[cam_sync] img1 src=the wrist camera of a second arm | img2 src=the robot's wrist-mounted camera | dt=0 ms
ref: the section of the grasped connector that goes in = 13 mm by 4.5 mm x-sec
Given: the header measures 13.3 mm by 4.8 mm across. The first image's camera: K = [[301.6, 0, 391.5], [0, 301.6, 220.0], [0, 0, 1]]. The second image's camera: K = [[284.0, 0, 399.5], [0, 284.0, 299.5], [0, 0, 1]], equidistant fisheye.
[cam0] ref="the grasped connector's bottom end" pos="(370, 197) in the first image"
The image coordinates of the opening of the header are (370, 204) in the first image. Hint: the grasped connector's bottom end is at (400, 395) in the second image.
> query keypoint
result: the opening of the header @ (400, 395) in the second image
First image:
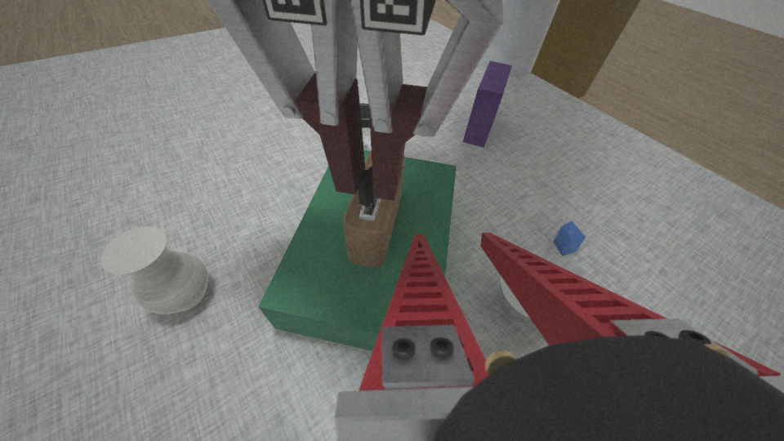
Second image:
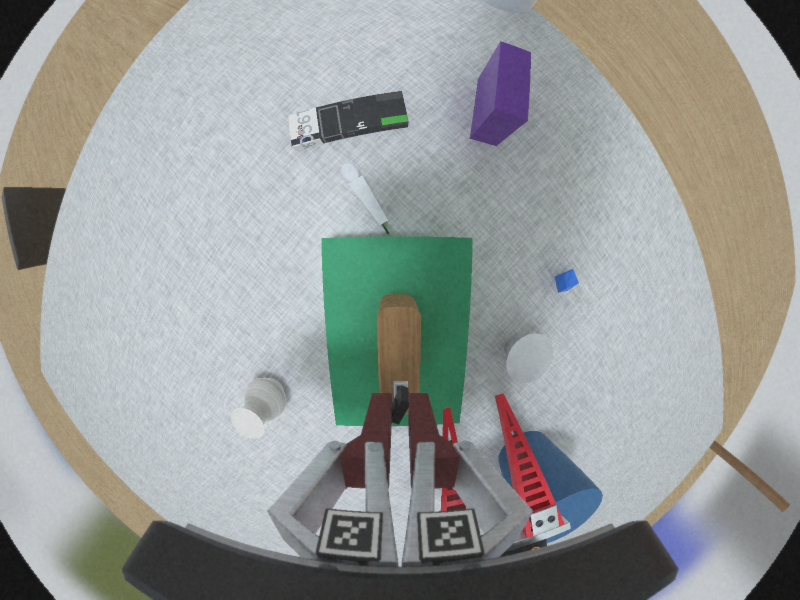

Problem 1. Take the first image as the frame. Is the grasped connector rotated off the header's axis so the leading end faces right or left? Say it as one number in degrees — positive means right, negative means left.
+2

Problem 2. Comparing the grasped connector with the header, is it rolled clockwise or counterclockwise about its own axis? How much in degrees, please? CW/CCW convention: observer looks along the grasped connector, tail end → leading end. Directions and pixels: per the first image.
23° clockwise

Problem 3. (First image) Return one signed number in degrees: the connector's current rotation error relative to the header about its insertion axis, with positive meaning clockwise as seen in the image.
23

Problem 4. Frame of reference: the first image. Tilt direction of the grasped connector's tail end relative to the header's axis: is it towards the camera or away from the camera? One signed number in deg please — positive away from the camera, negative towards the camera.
-1

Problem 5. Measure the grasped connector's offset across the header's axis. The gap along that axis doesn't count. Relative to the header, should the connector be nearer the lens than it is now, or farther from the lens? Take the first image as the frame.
Nearer

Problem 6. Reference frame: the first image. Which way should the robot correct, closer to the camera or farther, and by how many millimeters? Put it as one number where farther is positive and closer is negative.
-2 mm

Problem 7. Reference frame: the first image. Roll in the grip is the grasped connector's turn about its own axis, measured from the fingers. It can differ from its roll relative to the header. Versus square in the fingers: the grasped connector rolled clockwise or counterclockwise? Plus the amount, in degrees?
23° clockwise
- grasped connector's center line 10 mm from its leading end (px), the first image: (369, 184)
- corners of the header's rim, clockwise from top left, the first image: (369, 195), (378, 196), (372, 215), (363, 213)
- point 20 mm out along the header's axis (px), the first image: (370, 177)
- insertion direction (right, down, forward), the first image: [-0.05, 0.61, 0.79]
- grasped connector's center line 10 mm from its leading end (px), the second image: (400, 405)
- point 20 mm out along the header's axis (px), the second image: (402, 415)
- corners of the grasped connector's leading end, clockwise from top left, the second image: (400, 384), (408, 387), (399, 404), (391, 402)
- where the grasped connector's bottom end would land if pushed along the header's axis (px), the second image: (399, 392)
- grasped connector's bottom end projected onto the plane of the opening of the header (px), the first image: (370, 201)
